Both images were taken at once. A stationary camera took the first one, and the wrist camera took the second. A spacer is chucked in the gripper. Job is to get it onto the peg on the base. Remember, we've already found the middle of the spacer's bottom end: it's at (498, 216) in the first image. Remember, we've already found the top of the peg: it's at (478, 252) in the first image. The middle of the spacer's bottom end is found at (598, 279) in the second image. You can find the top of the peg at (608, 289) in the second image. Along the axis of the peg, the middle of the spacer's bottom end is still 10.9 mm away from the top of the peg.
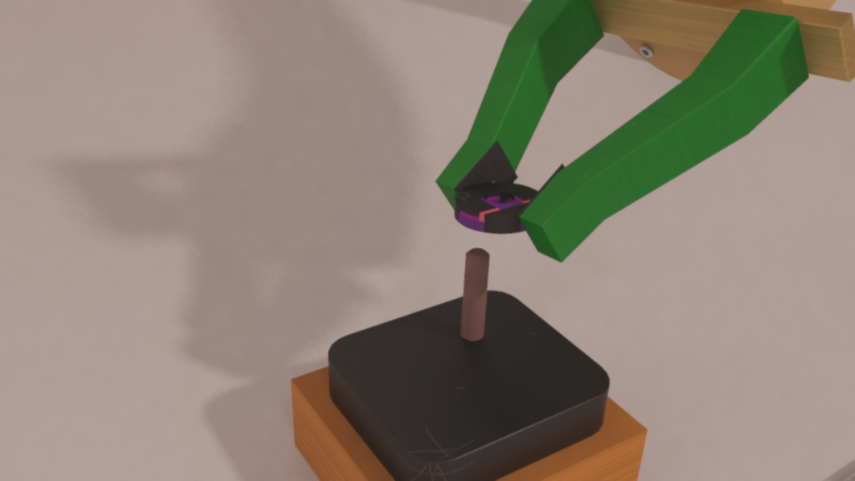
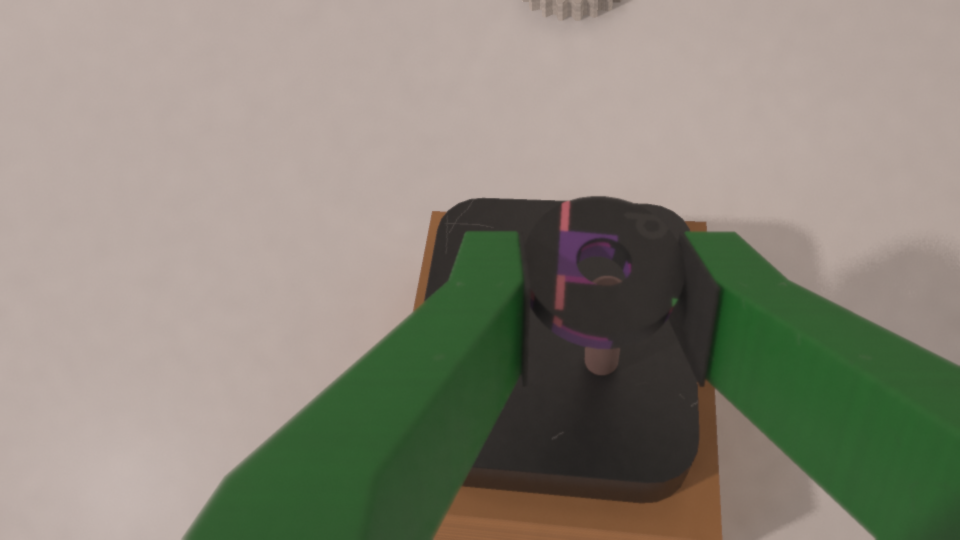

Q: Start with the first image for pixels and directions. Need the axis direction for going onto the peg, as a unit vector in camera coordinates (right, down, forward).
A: [-0.03, 0.87, 0.50]

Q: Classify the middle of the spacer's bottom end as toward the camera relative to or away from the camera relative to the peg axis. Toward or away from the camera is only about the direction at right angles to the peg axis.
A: Away

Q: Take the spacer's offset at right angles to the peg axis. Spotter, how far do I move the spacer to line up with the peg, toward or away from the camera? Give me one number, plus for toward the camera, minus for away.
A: +1.5 mm

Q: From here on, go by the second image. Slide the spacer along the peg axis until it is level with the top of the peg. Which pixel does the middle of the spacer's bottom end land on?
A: (596, 313)

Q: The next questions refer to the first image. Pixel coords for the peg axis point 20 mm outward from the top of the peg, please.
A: (482, 187)

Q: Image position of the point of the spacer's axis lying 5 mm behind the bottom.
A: (499, 199)

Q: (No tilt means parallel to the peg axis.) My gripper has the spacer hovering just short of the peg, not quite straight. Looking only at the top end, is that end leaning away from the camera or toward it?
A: Away from the camera.

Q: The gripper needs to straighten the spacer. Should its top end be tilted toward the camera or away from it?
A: toward

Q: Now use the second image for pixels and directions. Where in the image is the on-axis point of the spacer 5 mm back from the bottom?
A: (603, 262)

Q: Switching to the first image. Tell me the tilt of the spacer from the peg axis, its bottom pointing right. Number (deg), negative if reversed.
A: 3

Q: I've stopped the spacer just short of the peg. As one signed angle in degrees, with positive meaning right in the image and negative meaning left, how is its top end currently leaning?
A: -3°

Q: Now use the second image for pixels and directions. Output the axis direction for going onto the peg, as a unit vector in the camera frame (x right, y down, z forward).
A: [0.10, 0.54, 0.84]

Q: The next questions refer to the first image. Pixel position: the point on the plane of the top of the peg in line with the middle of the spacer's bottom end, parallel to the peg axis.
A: (495, 250)
